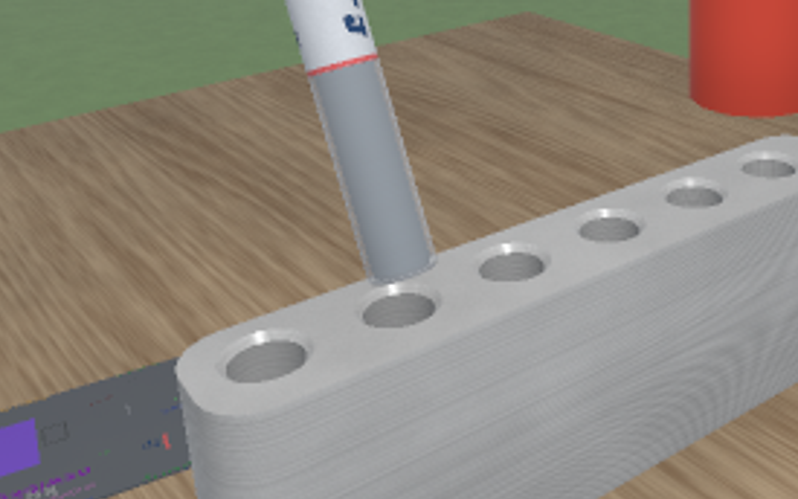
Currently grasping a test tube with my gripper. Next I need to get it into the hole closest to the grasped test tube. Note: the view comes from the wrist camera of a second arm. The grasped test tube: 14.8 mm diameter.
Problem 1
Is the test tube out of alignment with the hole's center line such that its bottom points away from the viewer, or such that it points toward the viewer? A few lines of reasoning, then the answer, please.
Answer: If it were straight, the test tube would be seen about 61° from end-on
It's seen about 80° from end-on
Its tail end leans 80 - 61 = 19° away from the viewer, so its bottom points toward the viewer
Final answer: Toward

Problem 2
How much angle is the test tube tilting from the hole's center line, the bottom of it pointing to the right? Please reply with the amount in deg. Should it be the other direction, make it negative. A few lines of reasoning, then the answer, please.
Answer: Bottom at x=404, y=274
50 mm back along its center line: x=337, y=48
If it were straight, that would be at x=384, y=50
The difference has a component of 48.0 px to the left
At about 5.07 px/mm, that's 48.0 / 5.07 = 9.5 mm
Its tail end leans asin(9.5 / 50) = 11° that way, so its bottom points to the right
Final answer: 11
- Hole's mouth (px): x=398, y=304
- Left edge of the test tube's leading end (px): x=373, y=284
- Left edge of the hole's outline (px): x=362, y=309
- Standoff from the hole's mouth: 9.2 mm
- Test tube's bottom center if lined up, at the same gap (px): x=395, y=266
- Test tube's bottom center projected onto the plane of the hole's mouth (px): x=407, y=312
